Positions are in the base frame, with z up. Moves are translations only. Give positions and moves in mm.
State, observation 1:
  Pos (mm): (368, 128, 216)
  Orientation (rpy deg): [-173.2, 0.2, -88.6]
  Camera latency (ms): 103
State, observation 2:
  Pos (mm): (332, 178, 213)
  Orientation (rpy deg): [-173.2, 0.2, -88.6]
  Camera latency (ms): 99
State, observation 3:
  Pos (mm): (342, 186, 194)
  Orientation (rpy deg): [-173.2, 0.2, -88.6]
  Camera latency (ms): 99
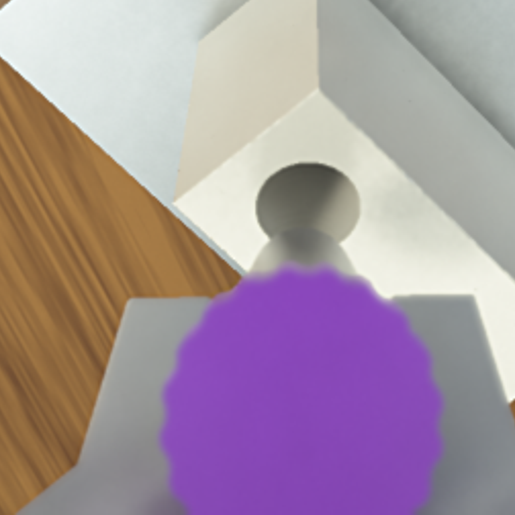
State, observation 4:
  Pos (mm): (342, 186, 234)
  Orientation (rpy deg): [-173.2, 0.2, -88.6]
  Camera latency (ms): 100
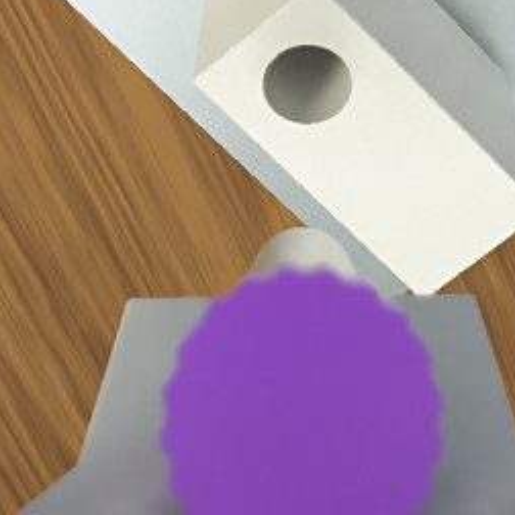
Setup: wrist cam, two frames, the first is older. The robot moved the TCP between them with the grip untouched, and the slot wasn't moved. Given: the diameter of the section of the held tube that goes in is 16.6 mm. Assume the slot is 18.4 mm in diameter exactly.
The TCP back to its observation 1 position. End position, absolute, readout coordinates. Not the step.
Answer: (368, 128, 216)
